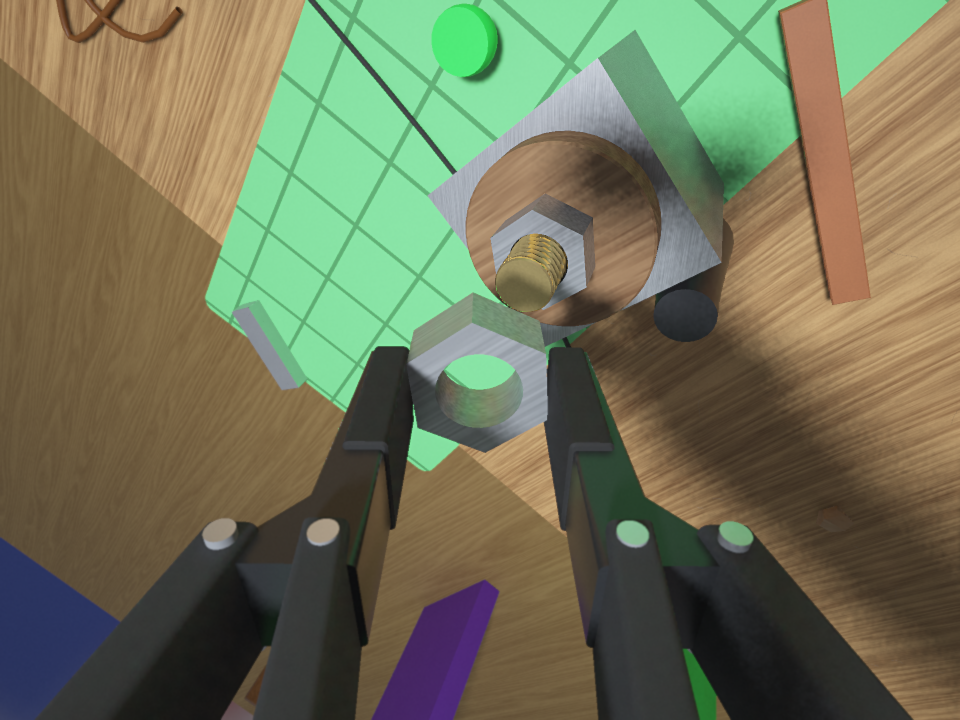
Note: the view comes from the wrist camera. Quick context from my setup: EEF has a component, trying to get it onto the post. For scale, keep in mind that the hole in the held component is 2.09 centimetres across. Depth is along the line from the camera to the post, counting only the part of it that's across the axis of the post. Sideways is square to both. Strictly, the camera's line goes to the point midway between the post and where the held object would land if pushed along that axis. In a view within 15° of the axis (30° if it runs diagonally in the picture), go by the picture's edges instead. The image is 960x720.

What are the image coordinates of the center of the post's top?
(523,286)
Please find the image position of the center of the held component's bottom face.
(479,356)
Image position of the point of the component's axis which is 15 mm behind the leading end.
(479,387)
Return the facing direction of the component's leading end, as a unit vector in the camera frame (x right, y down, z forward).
[0.00, -0.51, 0.86]
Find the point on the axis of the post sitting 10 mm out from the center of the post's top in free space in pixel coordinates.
(513,301)
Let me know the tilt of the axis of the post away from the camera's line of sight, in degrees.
32°
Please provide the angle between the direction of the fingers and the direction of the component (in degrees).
0°
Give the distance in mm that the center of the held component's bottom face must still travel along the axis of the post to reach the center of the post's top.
40.4 mm
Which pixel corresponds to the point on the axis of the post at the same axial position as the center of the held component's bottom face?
(479,355)
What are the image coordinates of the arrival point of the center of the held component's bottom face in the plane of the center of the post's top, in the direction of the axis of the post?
(523,286)
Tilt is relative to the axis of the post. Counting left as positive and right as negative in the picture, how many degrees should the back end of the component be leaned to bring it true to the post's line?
15°
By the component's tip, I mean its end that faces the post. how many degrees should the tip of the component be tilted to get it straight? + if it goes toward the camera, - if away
+14°
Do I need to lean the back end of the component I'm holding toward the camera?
No.
